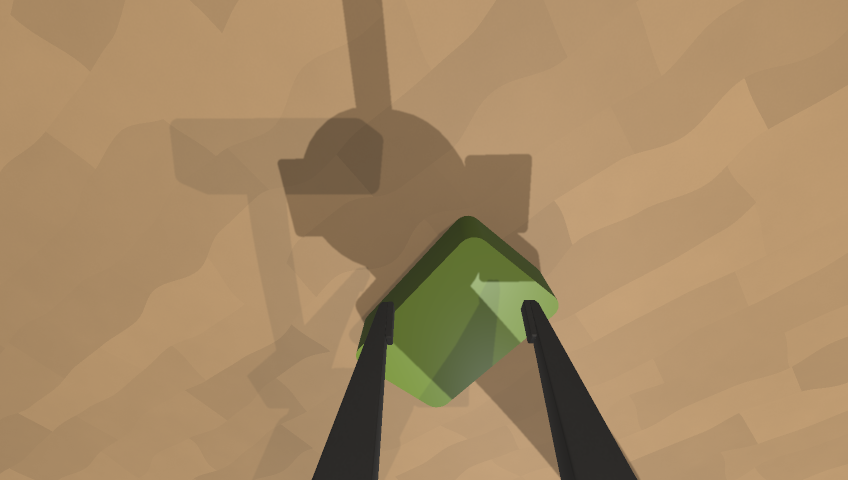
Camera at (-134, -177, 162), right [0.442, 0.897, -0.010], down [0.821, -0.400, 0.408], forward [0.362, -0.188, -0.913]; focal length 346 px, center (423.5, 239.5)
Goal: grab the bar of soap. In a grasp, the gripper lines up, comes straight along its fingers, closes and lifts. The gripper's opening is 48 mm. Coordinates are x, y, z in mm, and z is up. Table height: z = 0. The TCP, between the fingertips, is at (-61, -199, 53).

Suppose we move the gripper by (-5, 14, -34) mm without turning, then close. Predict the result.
It slips out as the fingers close.

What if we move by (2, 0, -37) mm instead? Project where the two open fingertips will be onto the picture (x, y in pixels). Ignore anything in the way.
(402, 263) and (504, 262)

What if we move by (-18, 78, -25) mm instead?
(557, 157) and (684, 155)

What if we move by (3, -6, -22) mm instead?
(389, 286) and (498, 285)

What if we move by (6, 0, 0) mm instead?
(401, 316) and (526, 314)
